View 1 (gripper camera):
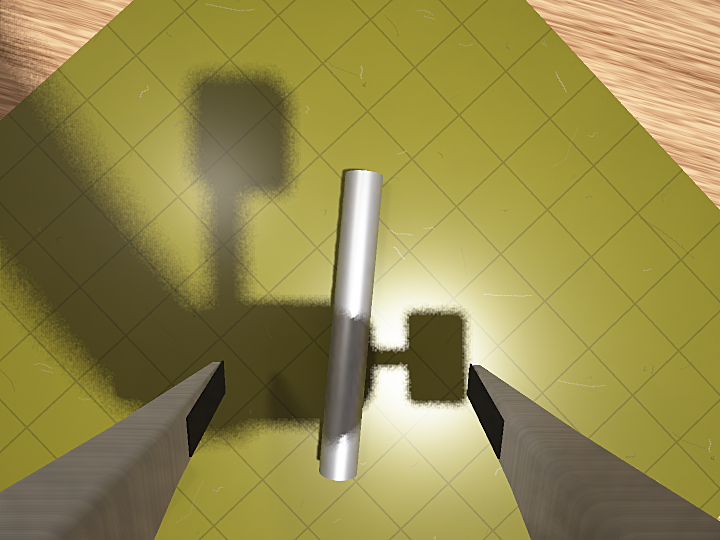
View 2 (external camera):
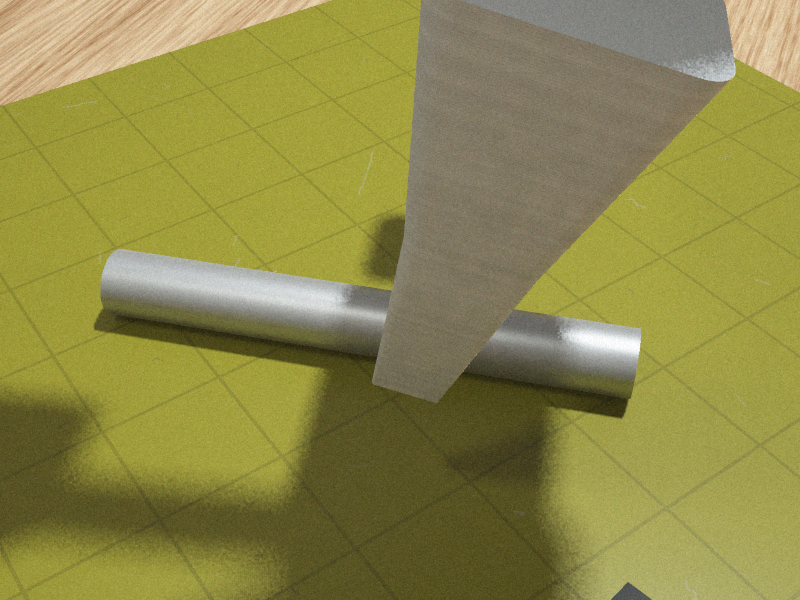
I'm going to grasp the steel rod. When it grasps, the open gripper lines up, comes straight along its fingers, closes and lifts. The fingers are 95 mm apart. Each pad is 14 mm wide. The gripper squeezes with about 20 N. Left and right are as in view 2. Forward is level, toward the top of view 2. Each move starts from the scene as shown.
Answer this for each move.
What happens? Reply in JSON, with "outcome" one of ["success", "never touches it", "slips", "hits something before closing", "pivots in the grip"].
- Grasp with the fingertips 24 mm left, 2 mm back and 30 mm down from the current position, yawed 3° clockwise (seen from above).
{"outcome": "success"}
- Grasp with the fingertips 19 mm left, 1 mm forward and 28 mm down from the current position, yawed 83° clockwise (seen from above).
{"outcome": "hits something before closing"}
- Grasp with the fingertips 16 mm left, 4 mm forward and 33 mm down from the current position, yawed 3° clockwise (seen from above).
{"outcome": "success"}
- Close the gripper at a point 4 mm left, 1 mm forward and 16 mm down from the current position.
{"outcome": "never touches it"}
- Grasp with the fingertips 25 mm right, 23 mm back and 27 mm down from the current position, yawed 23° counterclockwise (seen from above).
{"outcome": "slips"}
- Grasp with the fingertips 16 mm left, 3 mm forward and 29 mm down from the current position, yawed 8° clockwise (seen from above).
{"outcome": "success"}
